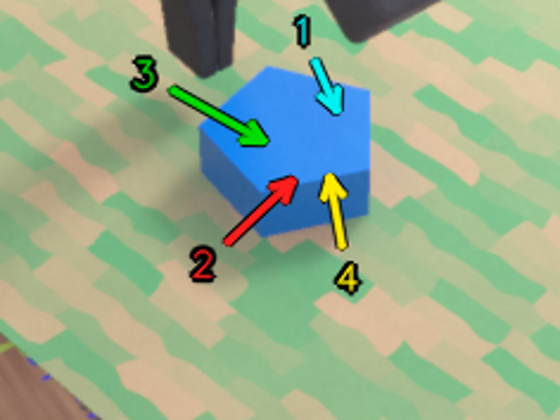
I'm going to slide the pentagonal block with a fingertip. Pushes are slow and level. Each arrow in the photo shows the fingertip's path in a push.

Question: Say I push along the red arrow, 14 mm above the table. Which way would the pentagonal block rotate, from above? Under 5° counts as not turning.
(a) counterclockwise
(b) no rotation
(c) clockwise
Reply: a
